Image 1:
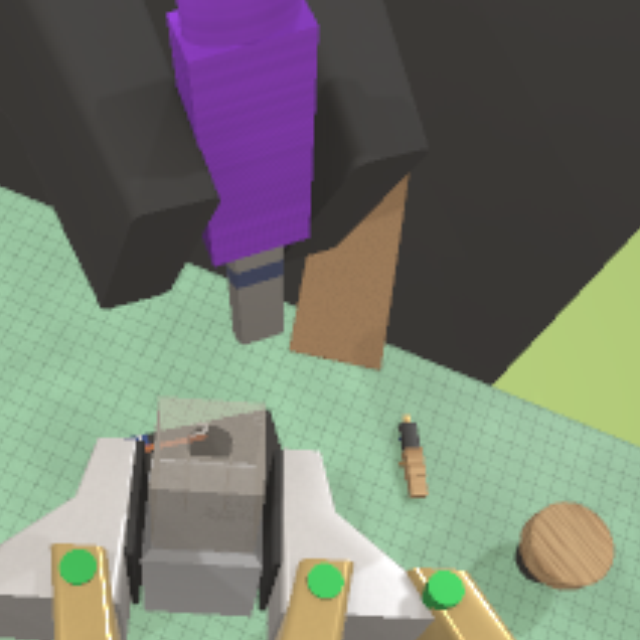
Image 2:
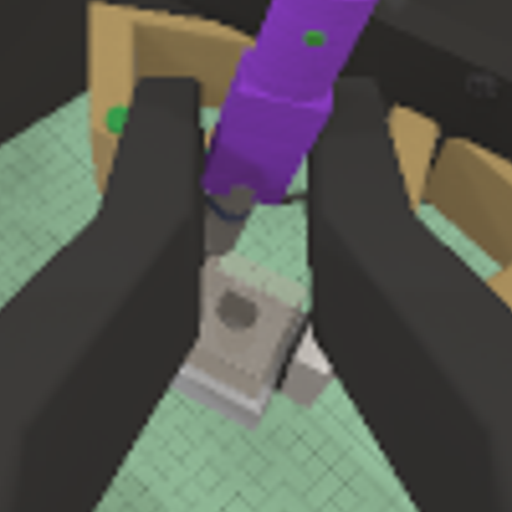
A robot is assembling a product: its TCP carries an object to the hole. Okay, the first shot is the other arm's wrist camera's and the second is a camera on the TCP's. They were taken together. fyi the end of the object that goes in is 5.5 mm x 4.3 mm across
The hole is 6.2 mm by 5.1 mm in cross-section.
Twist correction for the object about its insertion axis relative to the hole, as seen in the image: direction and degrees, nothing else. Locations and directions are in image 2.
clockwise 20°

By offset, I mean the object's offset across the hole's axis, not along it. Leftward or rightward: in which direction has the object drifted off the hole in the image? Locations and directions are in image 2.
Leftward

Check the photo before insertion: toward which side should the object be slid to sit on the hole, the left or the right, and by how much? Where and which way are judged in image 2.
The right, 3 mm

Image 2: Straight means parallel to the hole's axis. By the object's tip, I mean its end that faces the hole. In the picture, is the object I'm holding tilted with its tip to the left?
Yes

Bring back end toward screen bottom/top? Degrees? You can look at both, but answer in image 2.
Toward screen bottom, 5°

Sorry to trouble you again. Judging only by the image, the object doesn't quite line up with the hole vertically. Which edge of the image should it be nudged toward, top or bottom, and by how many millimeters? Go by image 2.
Bottom, 3 mm

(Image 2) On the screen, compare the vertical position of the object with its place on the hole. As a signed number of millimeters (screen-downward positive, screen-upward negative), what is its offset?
-3 mm

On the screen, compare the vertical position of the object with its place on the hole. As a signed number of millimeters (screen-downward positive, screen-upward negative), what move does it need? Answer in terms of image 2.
+3 mm
